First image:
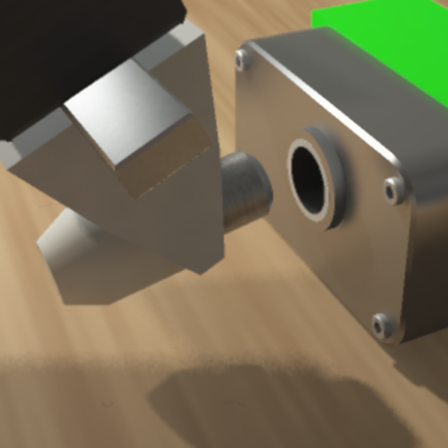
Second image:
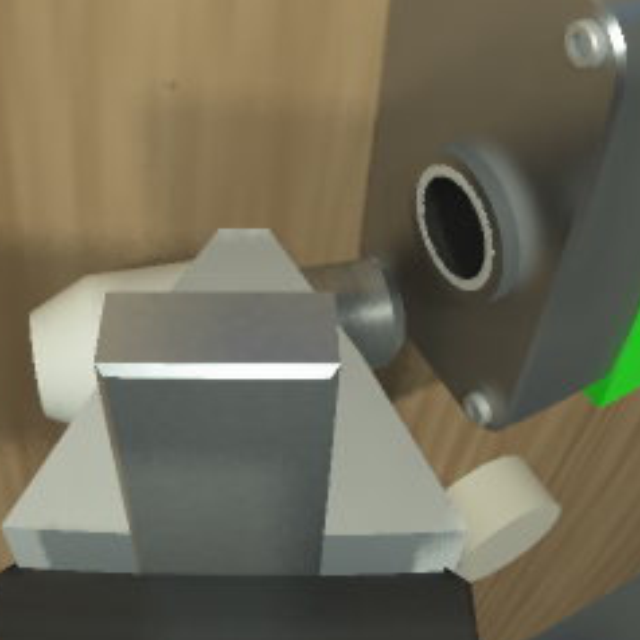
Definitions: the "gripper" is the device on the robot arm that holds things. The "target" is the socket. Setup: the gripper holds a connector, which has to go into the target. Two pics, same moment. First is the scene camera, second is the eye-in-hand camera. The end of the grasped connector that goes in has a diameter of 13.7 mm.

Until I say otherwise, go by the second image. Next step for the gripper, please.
Swing the connector's back end 10 degrees down in the image and 7 degrees towards the camera, pivoting on its tip. Shift the connector 7 mm up in the image. Then slide it straight in.
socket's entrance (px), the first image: [307, 180]
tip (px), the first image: [261, 178]
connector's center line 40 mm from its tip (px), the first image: [66, 266]
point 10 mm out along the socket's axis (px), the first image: [263, 191]
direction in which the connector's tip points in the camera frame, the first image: [0.88, -0.39, 0.28]
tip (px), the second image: [391, 309]
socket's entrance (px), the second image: [453, 228]
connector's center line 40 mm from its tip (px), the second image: [65, 360]
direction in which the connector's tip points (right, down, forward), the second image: [0.97, -0.13, 0.20]
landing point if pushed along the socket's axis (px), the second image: [472, 277]
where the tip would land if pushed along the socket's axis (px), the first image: [318, 164]
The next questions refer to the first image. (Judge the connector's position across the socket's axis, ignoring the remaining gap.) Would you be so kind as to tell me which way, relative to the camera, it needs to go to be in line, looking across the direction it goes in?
Away from the camera
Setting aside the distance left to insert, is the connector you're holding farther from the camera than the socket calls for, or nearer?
Nearer
